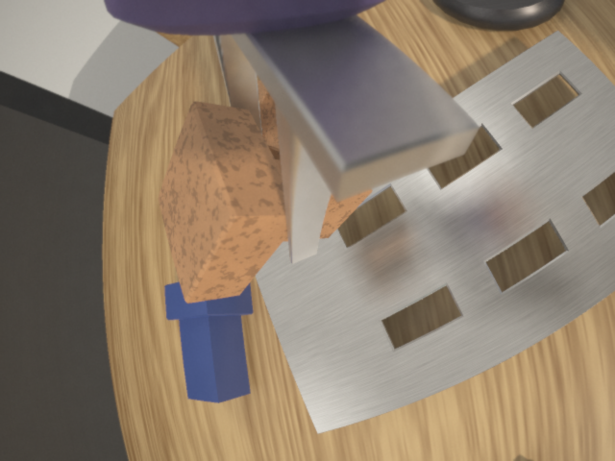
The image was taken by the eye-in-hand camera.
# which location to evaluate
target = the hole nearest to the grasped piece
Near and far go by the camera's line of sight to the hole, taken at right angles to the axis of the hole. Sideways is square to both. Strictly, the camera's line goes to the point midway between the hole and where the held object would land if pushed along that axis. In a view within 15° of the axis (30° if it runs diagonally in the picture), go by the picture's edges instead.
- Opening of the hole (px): (368, 216)
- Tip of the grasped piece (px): (342, 205)
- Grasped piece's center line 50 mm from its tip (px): (252, 204)
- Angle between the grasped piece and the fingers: 57 deg
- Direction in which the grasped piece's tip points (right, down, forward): [0.75, -0.04, 0.66]
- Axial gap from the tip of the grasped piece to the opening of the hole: 3.7 cm
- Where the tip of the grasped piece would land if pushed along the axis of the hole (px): (369, 220)
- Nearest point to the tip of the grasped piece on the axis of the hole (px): (341, 200)
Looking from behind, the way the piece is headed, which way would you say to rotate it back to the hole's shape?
Clockwise.
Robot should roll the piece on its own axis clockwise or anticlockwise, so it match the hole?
clockwise
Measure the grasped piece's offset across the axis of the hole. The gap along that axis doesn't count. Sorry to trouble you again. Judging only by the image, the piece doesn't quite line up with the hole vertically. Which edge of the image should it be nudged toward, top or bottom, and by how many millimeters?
Top, 2 mm
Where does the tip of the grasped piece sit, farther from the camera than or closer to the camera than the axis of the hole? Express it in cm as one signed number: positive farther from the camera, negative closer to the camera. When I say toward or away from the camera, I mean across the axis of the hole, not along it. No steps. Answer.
-0.2
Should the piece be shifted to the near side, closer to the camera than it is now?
No
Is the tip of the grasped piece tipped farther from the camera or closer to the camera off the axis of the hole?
Closer
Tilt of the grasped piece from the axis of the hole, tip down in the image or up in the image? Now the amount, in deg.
Up, 19 deg
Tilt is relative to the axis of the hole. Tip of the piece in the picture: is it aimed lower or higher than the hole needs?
higher
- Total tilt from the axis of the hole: 22 deg
